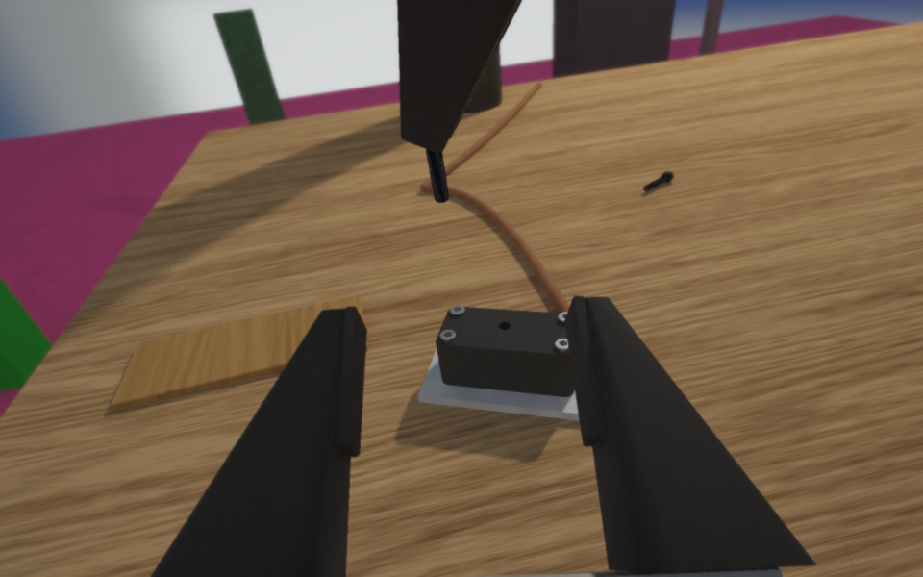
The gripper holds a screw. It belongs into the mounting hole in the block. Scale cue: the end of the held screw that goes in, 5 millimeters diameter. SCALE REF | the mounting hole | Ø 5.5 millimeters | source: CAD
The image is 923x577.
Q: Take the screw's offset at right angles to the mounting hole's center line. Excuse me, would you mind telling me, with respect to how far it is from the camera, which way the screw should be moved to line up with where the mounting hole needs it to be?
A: Farther from the camera
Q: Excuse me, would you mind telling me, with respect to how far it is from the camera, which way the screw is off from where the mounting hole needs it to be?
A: Too near the camera
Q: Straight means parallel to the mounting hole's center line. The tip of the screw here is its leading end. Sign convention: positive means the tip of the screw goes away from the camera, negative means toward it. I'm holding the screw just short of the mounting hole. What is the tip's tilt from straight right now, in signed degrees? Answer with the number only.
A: 16.8
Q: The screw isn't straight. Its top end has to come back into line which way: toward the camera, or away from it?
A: away
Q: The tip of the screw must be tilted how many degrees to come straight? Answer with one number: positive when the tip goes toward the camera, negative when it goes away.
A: +16.8°
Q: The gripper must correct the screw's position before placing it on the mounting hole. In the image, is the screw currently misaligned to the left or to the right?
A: To the left
